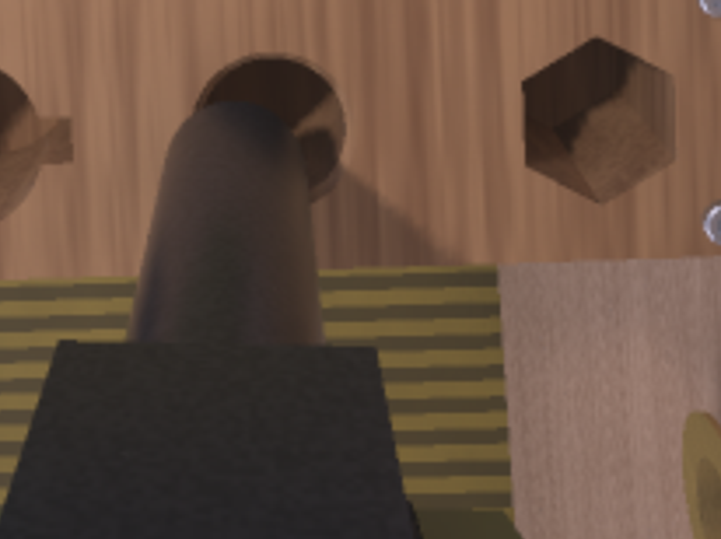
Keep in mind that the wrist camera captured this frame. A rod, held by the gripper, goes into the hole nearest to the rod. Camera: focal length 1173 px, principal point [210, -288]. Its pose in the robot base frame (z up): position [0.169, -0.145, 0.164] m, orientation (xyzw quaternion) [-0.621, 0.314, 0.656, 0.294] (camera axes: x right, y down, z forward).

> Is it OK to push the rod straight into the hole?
No. Tilt the rod's tail end 5° to the far side, pivoting on its leading end. Move the rod 5.6 mm right and 4.5 mm to the near side. Then guide it straight in.
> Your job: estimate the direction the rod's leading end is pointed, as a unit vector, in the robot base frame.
[-0.65, 0.76, -0.01]
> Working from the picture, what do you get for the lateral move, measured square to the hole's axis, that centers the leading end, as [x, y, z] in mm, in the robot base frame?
[3.5, 2.6, -5.8]
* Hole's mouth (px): [273, 132]
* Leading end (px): [234, 172]
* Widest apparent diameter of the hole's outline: 147 px
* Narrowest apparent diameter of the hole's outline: 142 px
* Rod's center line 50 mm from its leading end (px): [225, 353]
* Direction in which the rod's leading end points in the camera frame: [0.04, 0.02, 1.00]
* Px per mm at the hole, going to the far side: 6.7
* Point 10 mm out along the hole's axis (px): [274, 162]
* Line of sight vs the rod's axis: 20°
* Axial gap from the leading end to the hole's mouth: 3.0 mm
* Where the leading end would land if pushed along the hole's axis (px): [235, 163]
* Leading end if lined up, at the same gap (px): [273, 141]
